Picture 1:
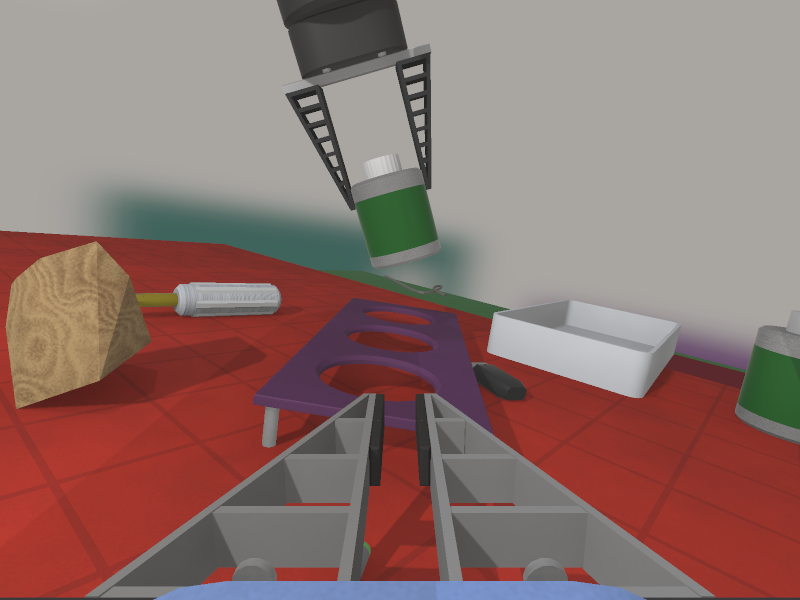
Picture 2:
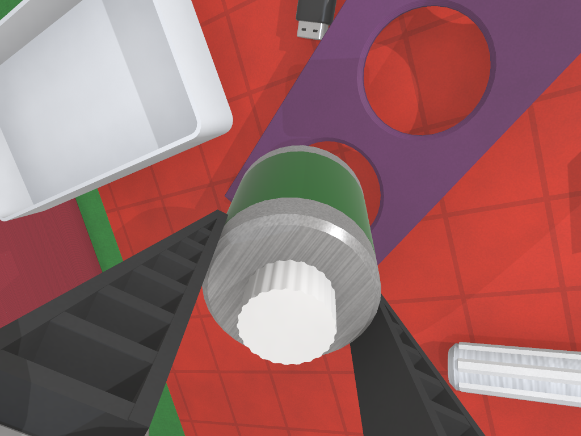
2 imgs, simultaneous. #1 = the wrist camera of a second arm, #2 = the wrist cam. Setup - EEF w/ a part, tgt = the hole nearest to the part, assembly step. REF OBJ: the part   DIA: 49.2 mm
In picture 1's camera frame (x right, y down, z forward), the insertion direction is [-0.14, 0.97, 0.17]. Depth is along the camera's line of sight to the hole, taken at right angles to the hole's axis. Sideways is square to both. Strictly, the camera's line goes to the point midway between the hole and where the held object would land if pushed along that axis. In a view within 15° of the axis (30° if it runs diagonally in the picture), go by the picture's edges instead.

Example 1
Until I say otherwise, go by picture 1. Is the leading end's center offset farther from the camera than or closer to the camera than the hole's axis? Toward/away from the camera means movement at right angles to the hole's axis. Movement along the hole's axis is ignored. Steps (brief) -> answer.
Picture 1: leading end at [407, 259], hole at [398, 314]
Picture 2: leading end at [300, 204], hole at [327, 194]
Let g be the gap along the axis, d the offset away from picture 1's camera, and s the offset to the right in picture 1
s ≈ 0.2 mm
In picture 1 it looks 38.8 mm out along the axis: 0.98 g + 0.2 d = 38.8
In picture 2 it looks 11.0 mm out along the axis: 0.4 g + 0.86 d + 0.32 s = 11.0
Solving: g = 40.9 mm, d = -6.3 mm
Final answer: closer
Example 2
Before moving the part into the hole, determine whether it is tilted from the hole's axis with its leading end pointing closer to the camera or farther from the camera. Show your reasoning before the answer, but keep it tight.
If it were straight, the part would be seen about 85° from end-on
It's seen about 84° from end-on
Its rear end leans 85 - 84 = 1° closer to the camera, so its leading end points farther from the camera
Final answer: farther
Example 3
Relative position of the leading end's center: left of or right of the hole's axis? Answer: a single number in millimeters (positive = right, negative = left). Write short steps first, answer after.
Leading end at [407, 259], hole at [398, 314]
Gap along the axis ≈ 40.9 mm
Pushed straight in, it lands at [398, 316]
Its miss has a component of 0.3 px right
Scale that way ≈ 1.39 px/mm
Offset = 0.3 / 1.39 = 0.2 mm
Final answer: 0.2
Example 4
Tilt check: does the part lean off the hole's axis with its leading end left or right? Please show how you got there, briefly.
Leading end at [407, 259]
50 mm back along its center line: [388, 188]
If it were straight, that would be at [418, 186]
The difference has a component of 29.3 px left
At about 1.48 px/mm, that's 29.3 / 1.48 = 19.8 mm
Its rear end leans asin(19.8 / 50) = 23° that way, so its leading end points right
Final answer: right
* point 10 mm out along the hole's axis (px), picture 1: [400, 301]
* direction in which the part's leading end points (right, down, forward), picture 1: [0.26, 0.95, 0.19]
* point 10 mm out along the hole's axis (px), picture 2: [320, 199]
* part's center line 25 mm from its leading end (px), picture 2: [296, 236]
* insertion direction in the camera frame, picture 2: [0.42, -0.26, 0.87]
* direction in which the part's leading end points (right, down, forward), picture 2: [0.07, -0.47, 0.88]
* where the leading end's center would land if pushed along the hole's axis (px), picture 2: [334, 184]
